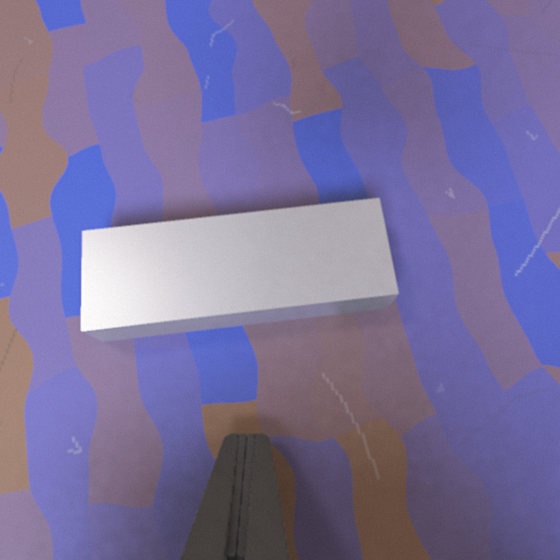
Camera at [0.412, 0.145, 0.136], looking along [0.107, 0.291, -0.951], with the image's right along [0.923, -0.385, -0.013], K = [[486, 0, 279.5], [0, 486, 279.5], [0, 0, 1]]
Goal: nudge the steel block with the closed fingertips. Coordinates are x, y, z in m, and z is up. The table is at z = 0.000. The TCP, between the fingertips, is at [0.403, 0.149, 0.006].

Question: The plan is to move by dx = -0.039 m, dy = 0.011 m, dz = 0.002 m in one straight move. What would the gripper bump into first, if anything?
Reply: Nothing

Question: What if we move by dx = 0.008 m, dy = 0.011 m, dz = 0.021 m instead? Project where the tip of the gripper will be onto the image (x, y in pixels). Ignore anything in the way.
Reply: [255, 375]

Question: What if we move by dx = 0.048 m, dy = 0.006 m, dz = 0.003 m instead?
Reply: [409, 343]
